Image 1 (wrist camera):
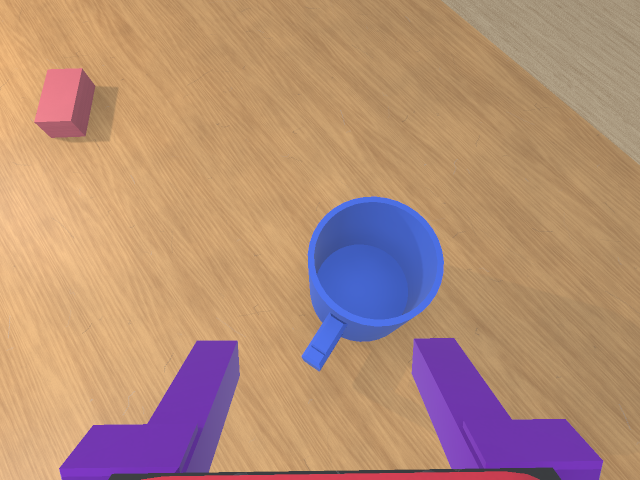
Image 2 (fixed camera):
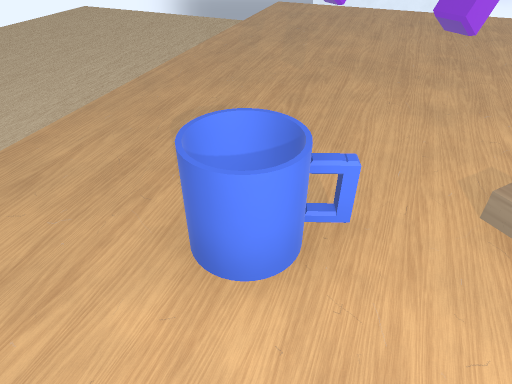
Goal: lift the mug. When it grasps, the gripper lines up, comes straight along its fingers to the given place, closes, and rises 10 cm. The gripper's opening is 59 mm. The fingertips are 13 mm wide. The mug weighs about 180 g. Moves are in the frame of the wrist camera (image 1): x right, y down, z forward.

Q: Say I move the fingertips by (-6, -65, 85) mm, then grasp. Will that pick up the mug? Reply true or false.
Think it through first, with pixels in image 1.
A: Open fingertips: (259, 195) and (364, 195)
Their height above the table: 81 mm
Way in: clear.
Between the pads: nothing. They close 2 mm short of it.
Answer: false
